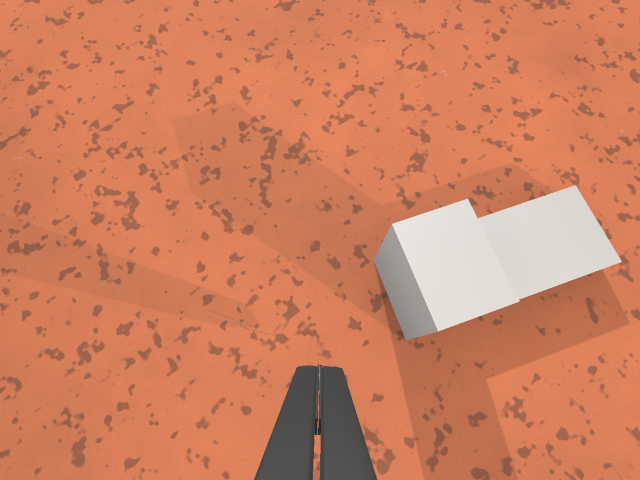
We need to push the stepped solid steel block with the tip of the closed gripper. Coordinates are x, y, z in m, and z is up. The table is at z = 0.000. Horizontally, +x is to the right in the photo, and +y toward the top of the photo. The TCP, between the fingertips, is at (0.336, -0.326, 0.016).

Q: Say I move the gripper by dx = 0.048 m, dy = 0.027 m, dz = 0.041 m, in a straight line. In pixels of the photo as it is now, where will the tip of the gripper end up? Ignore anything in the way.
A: (502, 265)

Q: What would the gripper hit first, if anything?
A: The stepped solid steel block
